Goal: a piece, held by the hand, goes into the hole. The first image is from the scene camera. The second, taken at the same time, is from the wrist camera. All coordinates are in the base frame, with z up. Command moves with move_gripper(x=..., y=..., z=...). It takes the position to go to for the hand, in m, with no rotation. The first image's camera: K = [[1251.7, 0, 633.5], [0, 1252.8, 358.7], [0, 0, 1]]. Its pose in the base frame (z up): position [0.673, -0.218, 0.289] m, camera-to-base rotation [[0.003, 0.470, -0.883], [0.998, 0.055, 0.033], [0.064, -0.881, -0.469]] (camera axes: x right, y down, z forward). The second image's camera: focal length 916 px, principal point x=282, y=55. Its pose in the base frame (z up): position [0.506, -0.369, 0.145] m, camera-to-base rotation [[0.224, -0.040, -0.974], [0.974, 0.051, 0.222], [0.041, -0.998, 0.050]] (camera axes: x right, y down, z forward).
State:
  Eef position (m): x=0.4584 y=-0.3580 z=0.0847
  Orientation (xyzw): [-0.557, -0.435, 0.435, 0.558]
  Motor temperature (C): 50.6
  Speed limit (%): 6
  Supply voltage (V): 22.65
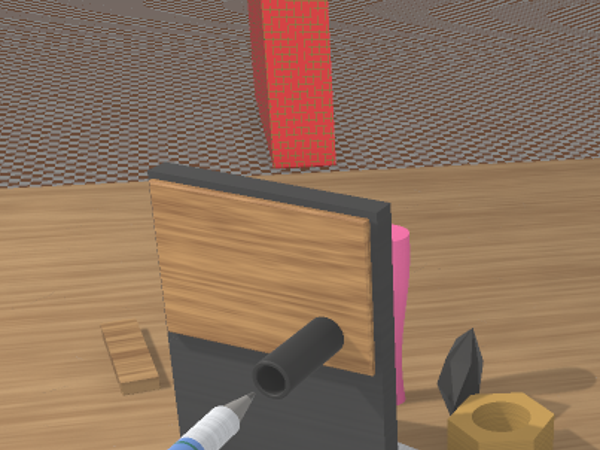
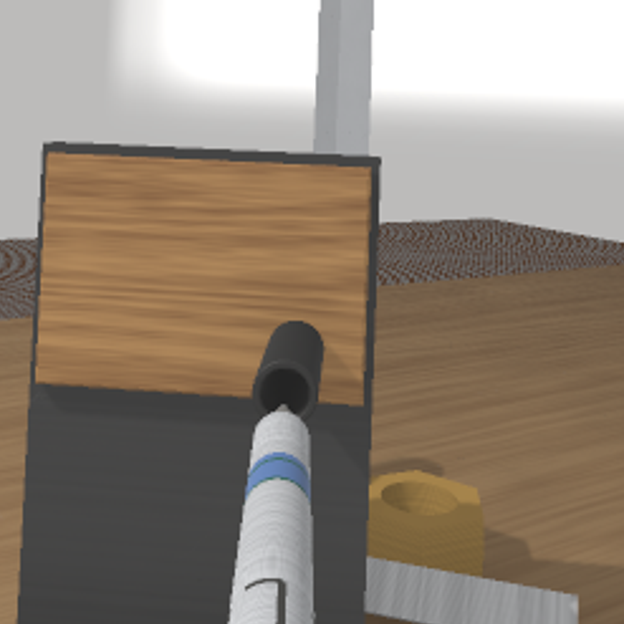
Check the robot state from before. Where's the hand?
x=0.4584 y=-0.3580 z=0.0847

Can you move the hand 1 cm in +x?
move_gripper(x=0.4684, y=-0.3580, z=0.0847)
